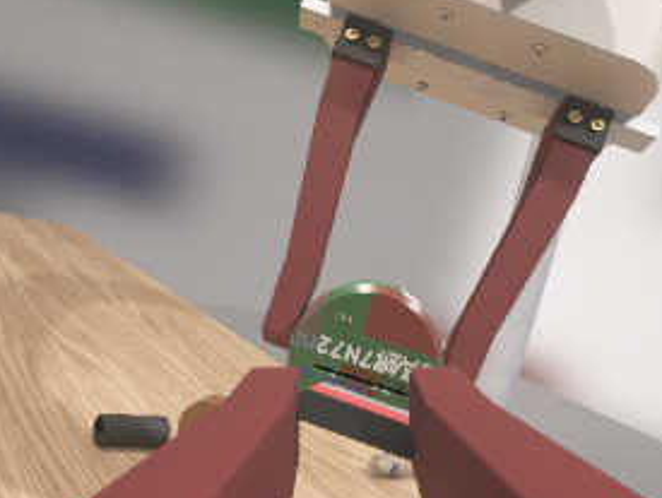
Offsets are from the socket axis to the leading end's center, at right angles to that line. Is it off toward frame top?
Yes
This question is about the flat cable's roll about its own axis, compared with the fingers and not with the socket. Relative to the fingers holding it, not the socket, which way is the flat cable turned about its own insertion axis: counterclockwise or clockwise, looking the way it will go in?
Clockwise
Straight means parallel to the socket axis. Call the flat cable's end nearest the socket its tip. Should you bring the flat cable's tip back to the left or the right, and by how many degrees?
The left, 15°
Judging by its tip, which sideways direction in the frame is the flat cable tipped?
Right
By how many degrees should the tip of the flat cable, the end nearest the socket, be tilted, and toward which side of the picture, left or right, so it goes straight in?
15° to the left
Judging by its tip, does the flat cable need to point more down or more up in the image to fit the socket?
up
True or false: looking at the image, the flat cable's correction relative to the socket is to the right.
False
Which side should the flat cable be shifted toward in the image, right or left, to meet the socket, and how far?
Left, 6.7 mm
